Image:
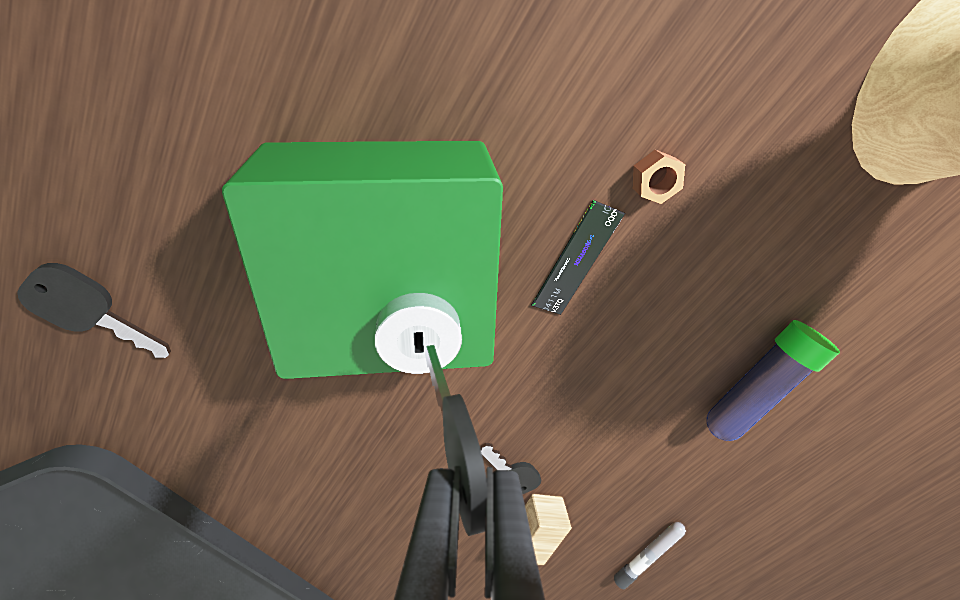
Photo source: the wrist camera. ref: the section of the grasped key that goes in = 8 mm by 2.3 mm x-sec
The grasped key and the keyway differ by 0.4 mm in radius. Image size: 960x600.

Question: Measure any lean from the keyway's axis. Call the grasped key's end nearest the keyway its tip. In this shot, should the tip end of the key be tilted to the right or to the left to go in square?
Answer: It should be tilted to the right.

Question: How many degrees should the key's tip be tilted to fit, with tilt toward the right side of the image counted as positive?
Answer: 9°

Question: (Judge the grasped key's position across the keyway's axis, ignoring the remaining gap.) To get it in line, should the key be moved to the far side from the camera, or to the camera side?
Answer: To the far side from the camera, 10.1 mm.

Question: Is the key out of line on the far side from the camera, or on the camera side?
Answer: On the camera side, 10.1 mm.

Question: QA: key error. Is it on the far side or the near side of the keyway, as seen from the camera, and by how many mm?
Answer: Near side, 10.1 mm

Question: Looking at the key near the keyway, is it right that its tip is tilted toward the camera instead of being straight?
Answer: No

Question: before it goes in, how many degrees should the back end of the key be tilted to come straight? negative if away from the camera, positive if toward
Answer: -2°

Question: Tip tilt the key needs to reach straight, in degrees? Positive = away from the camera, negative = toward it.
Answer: -2°

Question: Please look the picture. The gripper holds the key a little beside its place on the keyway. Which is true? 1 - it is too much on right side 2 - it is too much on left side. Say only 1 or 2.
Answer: 1
